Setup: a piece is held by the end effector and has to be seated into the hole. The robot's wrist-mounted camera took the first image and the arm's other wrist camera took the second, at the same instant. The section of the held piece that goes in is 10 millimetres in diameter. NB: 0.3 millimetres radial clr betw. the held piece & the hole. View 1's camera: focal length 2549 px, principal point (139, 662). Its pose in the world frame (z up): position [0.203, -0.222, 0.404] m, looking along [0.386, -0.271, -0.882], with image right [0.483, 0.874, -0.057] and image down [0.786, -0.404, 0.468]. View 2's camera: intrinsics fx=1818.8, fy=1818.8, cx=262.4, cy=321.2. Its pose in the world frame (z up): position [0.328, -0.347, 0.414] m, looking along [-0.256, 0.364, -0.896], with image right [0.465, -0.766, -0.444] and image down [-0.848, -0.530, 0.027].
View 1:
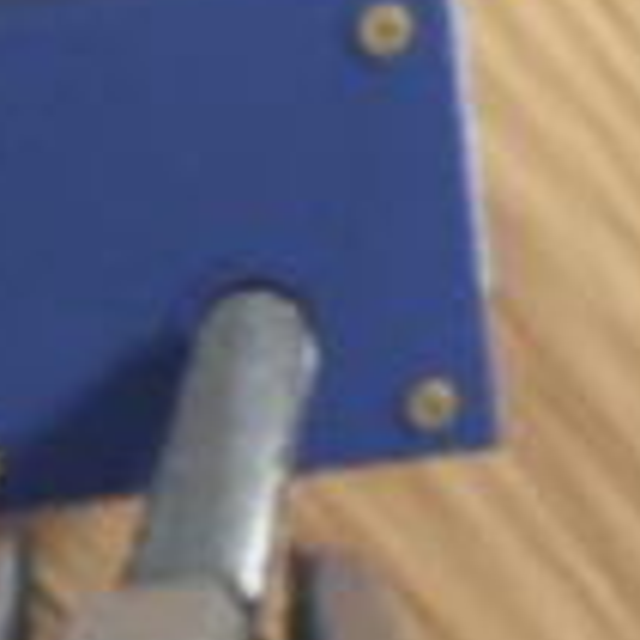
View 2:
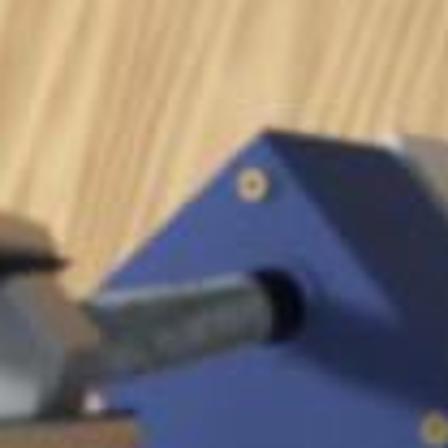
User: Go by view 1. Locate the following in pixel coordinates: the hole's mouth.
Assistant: (254, 340)
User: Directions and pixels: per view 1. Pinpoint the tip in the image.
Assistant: (255, 344)
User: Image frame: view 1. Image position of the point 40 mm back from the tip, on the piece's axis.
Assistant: (195, 579)
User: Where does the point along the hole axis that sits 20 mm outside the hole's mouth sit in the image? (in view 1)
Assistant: (250, 433)
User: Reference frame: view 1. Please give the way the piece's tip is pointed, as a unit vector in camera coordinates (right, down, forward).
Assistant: [0.14, -0.51, 0.85]
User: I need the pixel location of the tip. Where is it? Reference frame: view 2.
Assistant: (237, 314)
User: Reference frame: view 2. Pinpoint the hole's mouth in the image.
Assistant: (270, 306)
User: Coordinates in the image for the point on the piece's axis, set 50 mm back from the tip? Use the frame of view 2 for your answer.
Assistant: (51, 351)
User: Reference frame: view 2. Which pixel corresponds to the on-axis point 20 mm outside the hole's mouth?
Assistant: (198, 310)
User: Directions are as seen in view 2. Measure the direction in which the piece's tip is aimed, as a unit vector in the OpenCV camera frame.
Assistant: [0.37, -0.08, 0.93]
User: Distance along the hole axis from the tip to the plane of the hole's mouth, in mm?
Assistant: 6.2 mm
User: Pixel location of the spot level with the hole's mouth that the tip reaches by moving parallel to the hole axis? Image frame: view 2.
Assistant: (258, 313)
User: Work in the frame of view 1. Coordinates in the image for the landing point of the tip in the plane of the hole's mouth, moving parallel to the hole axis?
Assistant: (256, 318)
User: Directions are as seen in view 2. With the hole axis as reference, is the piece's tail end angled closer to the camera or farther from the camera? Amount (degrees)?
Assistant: closer, 5 deg
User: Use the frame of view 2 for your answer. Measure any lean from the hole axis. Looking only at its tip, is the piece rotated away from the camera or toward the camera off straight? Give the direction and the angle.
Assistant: Away from the camera, 5°
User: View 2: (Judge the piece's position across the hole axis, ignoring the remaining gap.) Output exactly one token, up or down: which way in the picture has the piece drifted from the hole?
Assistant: down
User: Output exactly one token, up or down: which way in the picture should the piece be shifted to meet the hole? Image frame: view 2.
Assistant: up
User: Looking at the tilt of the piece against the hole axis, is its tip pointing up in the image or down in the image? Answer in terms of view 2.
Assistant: up
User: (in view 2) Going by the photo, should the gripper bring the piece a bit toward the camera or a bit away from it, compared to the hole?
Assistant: A bit toward the camera, 1.8 mm.
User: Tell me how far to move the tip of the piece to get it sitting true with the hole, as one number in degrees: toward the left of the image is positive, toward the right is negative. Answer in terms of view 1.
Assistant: 5°
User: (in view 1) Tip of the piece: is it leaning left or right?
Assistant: Right.
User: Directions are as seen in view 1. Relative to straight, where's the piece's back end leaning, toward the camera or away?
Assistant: It's leaning away from the camera.
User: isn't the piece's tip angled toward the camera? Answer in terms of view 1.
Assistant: yes
